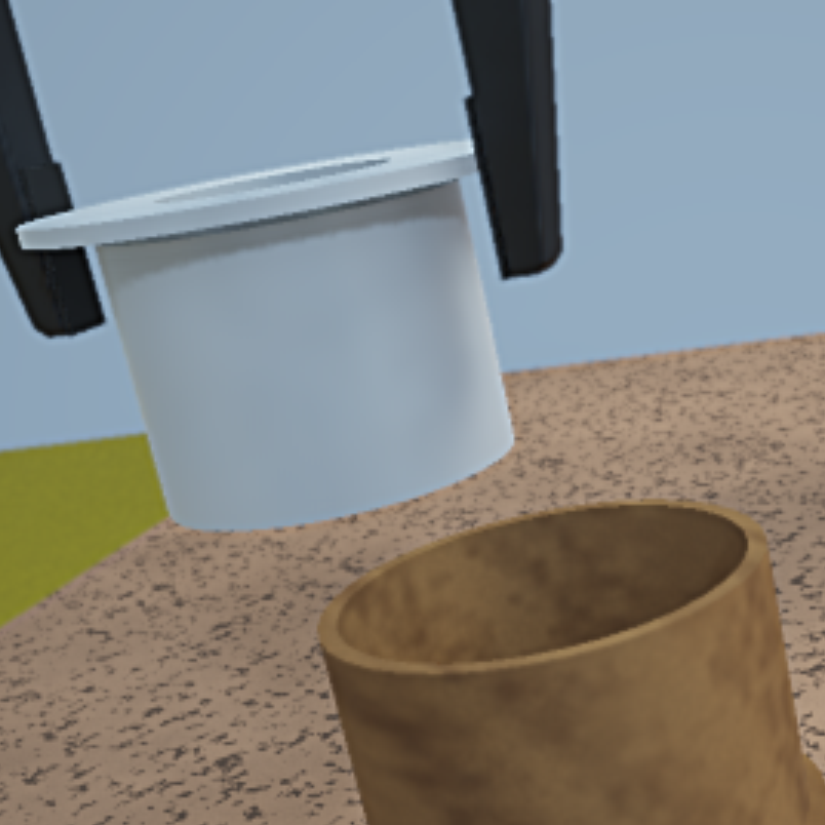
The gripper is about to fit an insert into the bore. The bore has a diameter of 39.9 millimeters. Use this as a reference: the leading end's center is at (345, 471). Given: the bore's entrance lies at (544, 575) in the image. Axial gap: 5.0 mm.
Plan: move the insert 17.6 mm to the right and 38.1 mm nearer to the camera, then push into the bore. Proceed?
Yes. It's already straight, so go ahead.
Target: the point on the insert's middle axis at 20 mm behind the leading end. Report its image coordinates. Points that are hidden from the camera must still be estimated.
(304, 303)
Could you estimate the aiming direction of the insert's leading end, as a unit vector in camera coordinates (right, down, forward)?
[0.16, 0.95, 0.28]
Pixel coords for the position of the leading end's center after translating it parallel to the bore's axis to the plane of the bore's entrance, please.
(355, 512)
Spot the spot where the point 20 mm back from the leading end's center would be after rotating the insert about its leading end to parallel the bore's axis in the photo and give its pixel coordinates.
(303, 303)
